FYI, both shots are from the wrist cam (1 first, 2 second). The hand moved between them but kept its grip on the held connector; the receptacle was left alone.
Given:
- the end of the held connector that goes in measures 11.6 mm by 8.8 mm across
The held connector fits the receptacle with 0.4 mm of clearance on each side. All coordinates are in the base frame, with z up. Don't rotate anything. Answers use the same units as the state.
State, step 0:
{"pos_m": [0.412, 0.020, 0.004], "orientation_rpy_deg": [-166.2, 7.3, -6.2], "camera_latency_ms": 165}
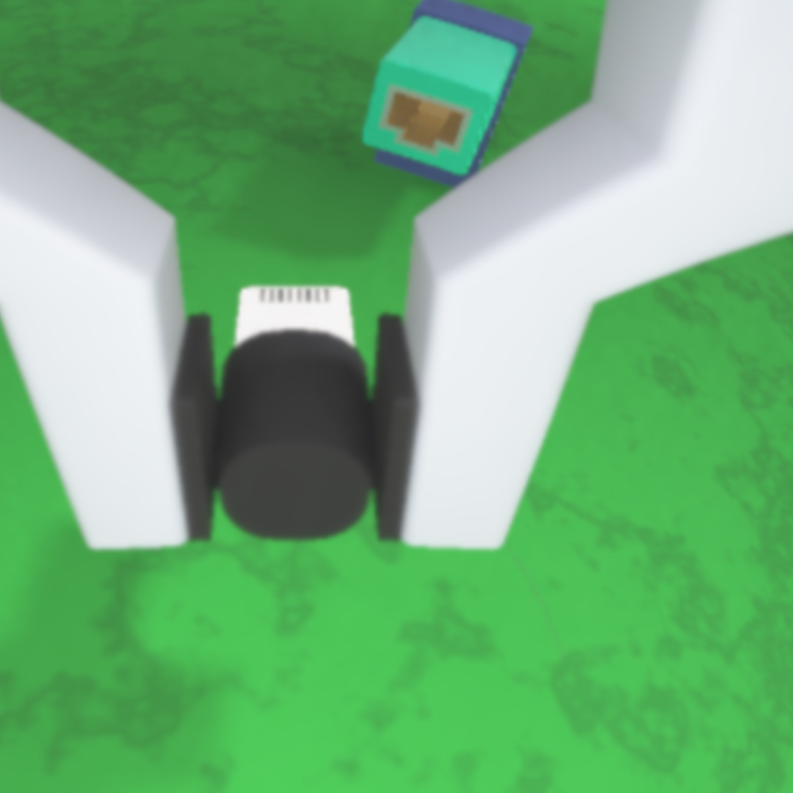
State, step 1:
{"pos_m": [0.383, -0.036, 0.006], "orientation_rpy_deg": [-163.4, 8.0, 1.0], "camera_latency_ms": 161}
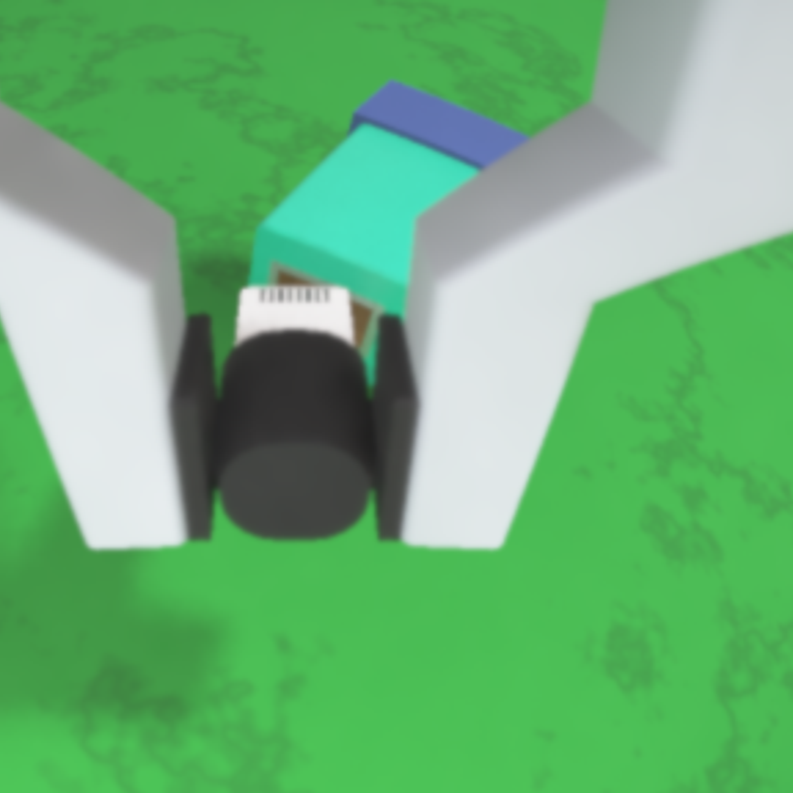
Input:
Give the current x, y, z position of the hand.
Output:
[0.383, -0.036, 0.006]

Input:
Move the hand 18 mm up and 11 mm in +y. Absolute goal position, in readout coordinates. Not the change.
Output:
[0.383, -0.025, 0.024]
